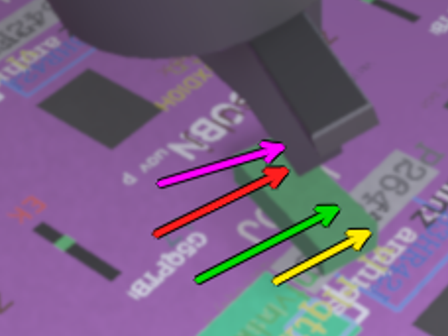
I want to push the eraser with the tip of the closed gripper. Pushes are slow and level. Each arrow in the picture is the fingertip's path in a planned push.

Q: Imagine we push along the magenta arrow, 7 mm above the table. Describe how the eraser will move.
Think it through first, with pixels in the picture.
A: The push goes from [160, 183] to [280, 147].
In the picture, it goes mostly right.
The center of mass is at [303, 201].
The push's line passes above the center of mass.
Pushing right, above the center of mass, turns it clockwise.
Answer: It slides, and turns clockwise by about 35° (seen from above).
